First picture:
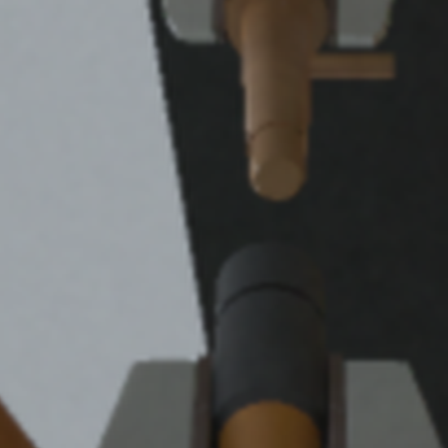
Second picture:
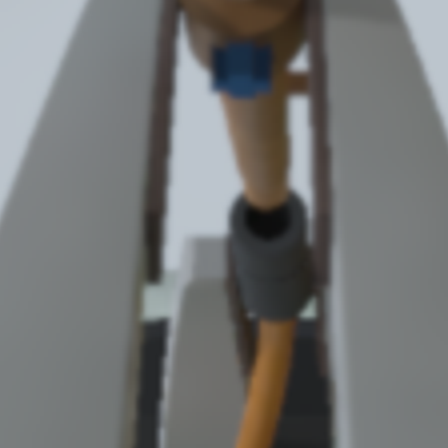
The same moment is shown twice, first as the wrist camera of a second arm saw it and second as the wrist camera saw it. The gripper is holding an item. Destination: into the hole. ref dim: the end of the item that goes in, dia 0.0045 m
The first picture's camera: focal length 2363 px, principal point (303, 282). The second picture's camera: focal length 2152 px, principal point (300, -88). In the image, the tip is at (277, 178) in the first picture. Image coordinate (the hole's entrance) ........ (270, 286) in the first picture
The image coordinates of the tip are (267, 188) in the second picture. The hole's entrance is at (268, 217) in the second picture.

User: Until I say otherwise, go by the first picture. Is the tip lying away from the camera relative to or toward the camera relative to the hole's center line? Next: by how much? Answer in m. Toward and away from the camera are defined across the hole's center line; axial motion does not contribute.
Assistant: 0.0025 m toward

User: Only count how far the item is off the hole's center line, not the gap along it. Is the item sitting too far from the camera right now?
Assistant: No
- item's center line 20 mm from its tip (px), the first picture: (277, 87)
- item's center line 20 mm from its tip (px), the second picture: (256, 107)
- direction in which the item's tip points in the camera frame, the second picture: [0.03, 0.47, 0.88]
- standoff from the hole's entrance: 0.0150 m
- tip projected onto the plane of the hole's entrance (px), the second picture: (273, 240)
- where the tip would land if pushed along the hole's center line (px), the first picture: (278, 259)

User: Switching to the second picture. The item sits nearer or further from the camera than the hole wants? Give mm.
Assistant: Nearer, 2.5 mm.

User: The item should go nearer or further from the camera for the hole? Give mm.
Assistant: Further, 2.5 mm.
